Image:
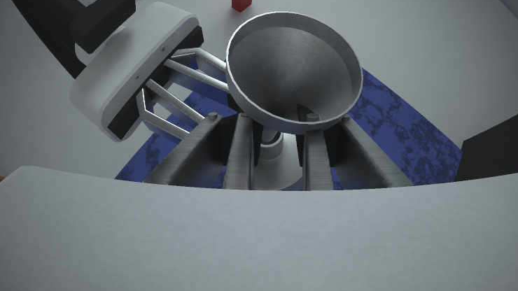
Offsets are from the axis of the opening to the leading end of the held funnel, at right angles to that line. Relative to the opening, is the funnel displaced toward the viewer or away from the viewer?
Toward the viewer
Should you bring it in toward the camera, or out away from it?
Out away from it
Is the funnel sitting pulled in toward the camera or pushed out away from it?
Pulled in toward the camera, 7.4 mm.
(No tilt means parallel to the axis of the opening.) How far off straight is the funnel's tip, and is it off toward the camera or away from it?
3°, away from the camera
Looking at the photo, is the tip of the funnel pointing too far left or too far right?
It's pointing too far left.
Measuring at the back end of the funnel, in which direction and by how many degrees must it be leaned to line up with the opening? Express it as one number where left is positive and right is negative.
+11°
